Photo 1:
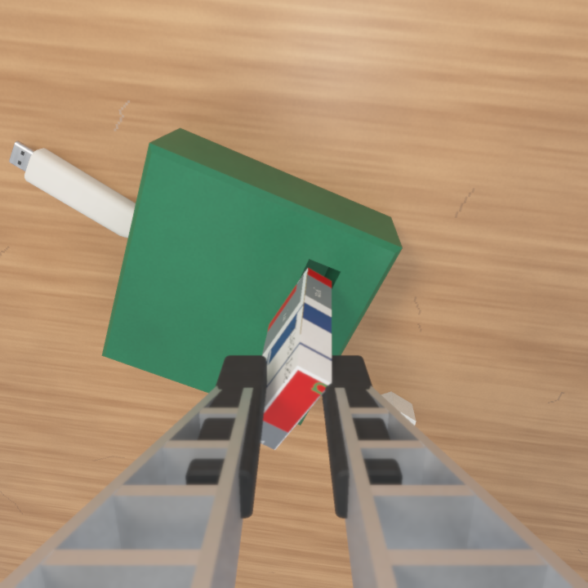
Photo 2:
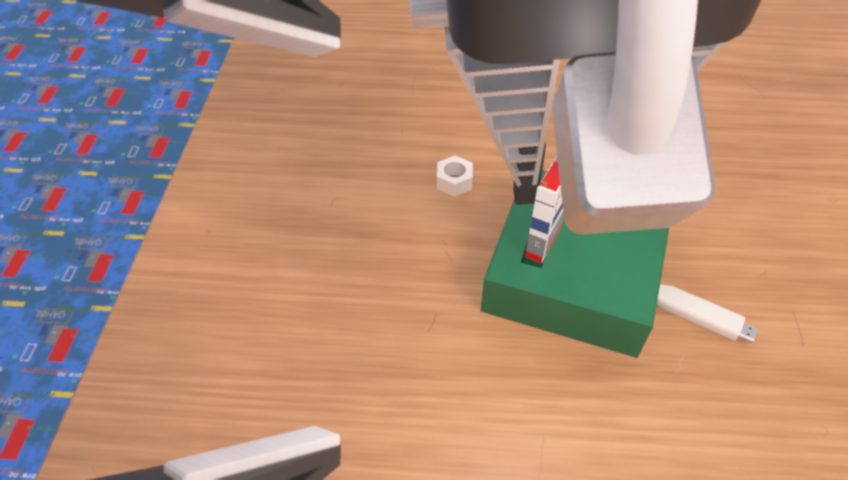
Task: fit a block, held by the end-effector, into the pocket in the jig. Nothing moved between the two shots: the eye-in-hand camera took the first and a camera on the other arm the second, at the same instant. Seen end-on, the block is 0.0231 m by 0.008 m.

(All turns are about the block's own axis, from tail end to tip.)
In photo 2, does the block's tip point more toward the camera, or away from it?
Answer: away

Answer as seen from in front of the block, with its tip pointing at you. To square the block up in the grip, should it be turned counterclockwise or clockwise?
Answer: clockwise

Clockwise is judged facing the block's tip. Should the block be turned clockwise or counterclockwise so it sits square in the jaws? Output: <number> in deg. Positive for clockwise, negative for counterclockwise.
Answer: 30.6
